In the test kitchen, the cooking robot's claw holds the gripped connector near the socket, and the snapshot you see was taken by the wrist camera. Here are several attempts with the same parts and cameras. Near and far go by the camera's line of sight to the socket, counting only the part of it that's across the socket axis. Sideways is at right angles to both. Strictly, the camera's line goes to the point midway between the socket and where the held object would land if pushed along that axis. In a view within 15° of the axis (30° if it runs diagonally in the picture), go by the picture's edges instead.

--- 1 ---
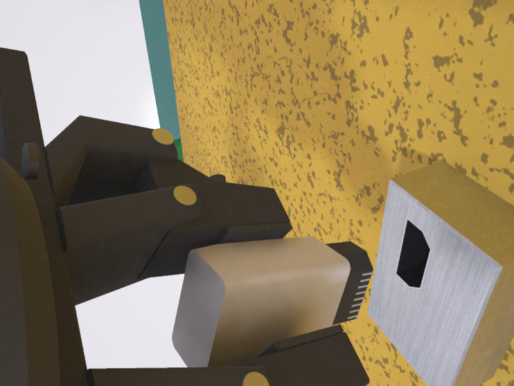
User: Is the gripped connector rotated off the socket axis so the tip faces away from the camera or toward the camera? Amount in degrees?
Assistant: away, 23°

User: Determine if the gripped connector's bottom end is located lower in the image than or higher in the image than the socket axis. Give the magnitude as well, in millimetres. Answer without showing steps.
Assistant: lower, 0.1 mm

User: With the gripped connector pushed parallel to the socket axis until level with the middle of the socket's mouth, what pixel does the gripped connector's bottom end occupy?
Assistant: (413, 258)

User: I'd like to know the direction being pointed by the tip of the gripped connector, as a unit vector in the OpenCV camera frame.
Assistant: [0.79, 0.00, 0.61]

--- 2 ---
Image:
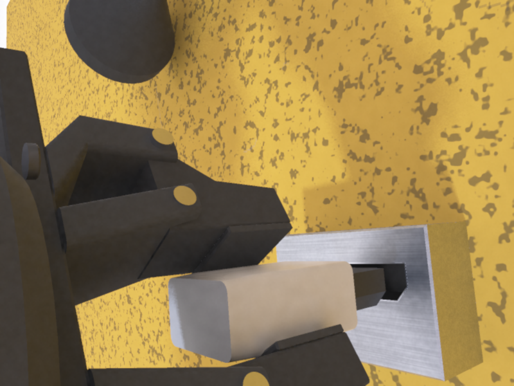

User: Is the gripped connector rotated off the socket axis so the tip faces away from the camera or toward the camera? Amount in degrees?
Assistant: 0°

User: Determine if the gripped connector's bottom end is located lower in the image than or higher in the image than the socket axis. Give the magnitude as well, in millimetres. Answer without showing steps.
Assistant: 0.0 mm

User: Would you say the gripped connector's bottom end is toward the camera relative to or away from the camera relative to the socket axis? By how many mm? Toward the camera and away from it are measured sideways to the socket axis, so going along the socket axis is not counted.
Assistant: toward, 0.1 mm

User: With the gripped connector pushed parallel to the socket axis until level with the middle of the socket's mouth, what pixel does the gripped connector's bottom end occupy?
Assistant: (372, 281)

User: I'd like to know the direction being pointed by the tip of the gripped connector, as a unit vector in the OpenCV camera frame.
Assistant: [0.79, 0.00, 0.61]

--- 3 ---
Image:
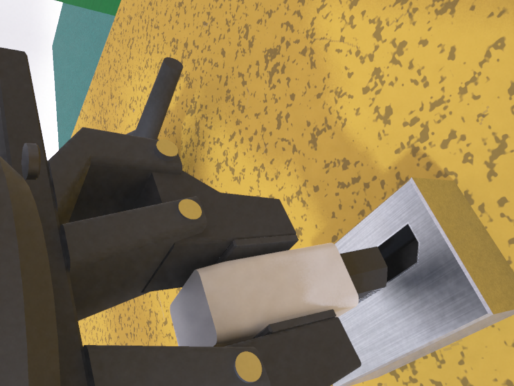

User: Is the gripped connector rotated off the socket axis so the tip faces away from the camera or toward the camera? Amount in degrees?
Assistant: toward, 5°

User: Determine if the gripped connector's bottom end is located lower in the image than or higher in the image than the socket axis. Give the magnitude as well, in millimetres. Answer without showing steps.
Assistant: lower, 4.4 mm

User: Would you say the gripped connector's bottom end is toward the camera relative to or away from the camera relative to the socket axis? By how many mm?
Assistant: away, 1.2 mm

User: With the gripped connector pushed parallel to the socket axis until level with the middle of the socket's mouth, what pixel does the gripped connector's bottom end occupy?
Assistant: (387, 277)

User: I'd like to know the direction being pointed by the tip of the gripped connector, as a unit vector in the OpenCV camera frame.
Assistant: [0.86, -0.08, 0.50]
